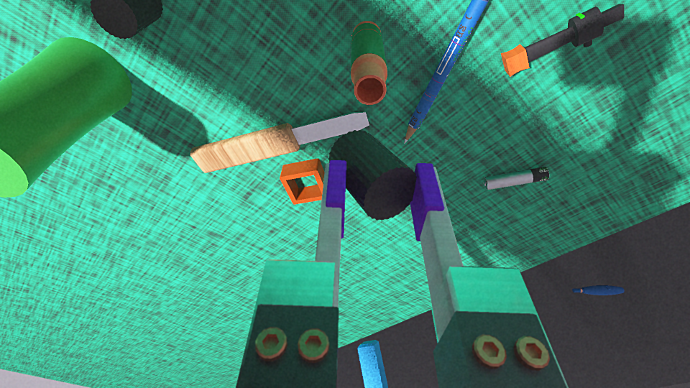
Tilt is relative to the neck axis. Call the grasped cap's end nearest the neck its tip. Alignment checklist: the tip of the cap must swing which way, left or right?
right
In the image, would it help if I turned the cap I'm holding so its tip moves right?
Yes
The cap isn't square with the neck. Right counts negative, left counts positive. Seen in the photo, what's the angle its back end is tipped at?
-27°
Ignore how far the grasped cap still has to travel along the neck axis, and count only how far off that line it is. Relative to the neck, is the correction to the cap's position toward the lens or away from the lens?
Toward the lens
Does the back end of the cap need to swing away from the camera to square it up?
Yes
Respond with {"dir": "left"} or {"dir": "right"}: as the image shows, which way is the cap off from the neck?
{"dir": "left"}
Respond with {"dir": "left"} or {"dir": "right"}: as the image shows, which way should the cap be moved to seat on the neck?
{"dir": "right"}
